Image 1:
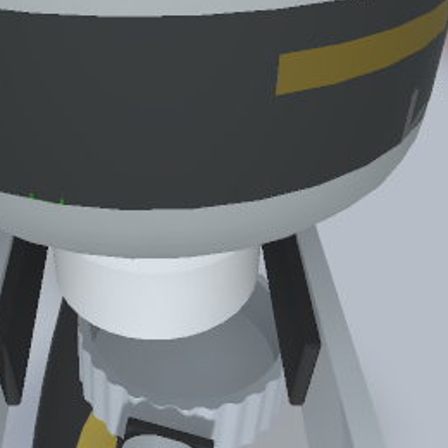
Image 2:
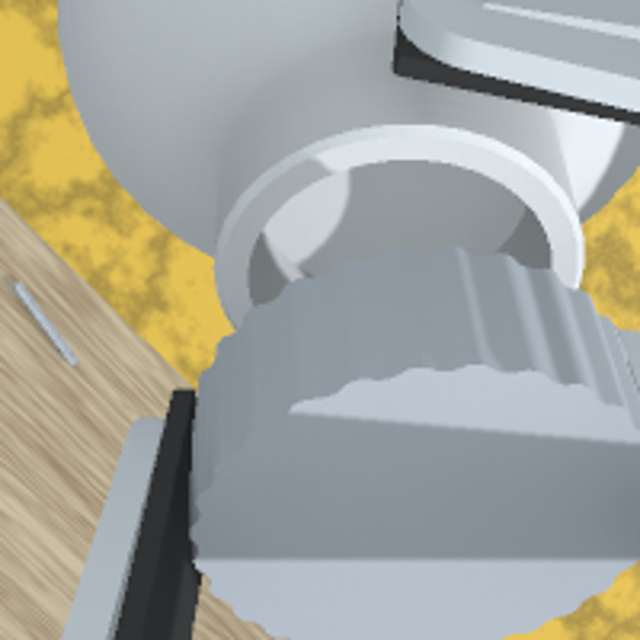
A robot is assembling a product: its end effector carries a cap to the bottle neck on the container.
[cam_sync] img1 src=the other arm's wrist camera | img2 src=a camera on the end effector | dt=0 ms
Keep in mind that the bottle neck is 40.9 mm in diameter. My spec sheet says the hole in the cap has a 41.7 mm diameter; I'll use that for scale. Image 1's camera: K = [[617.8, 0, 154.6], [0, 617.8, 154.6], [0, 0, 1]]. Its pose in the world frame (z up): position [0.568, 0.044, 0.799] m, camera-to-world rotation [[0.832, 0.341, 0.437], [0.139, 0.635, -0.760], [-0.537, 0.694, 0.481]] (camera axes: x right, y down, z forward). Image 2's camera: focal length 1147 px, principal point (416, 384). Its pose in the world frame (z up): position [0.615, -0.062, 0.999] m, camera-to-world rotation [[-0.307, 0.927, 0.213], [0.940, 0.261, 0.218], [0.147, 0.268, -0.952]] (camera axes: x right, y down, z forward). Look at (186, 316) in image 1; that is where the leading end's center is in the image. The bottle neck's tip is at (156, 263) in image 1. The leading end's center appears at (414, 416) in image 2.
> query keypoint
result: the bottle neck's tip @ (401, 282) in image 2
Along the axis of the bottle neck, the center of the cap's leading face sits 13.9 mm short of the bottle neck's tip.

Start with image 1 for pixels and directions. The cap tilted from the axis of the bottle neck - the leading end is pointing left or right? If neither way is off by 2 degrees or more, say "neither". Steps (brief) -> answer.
Leading end at (186, 316)
10 mm back along its center line: (183, 349)
If it were straight, that would be at (185, 348)
The difference has a component of 2.1 px left
At about 4.48 px/mm, that's 2.1 / 4.48 = 0.5 mm
Its rear end leans asin(0.5 / 10) = 3° that way, so its leading end points right
Answer: Right

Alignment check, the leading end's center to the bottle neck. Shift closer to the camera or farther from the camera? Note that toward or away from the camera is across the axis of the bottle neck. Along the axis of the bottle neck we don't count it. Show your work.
Image 1: leading end at (186, 316), bottle neck at (156, 263)
Image 2: leading end at (414, 416), bottle neck at (401, 282)
Let g be the gap along the axis, d the offset away from image 1's camera, and s the offset to the right in image 1
s ≈ 6.2 mm
In image 1 it looks 11.4 mm out along the axis: 0.73 g - 0.68 d + 0.02 s = 11.4
In image 2 it looks 0.1 mm across the axis (right is positive): -0.97 d - 0.24 s = 0.1
Solving: g = 13.9 mm, d = -1.6 mm
Answer: Farther

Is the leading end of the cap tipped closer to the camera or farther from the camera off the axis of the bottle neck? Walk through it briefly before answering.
Leading end at (186, 316)
10 mm back along its center line: (183, 349)
If it were straight, that would be at (185, 348)
The difference has a component of 1.3 px closer to the camera
At about 3.61 px/mm, that's 1.3 / 3.61 = 0.4 mm
Its rear end leans asin(0.4 / 10) = 2° that way, so its leading end points farther from the camera
Answer: Farther
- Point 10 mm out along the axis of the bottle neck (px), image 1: (157, 298)
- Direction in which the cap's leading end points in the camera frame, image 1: [0.04, -0.86, -0.51]
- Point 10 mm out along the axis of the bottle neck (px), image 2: (407, 348)
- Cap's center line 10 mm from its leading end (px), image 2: (425, 489)
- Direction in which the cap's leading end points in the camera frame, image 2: [-0.12, -0.72, 0.68]
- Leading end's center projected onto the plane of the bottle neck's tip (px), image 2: (405, 322)
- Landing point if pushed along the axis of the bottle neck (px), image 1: (187, 268)

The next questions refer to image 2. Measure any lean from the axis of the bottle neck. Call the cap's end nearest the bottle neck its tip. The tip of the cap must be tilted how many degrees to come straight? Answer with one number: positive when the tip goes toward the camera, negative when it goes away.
+2°

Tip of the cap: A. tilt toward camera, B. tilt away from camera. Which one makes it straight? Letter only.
A
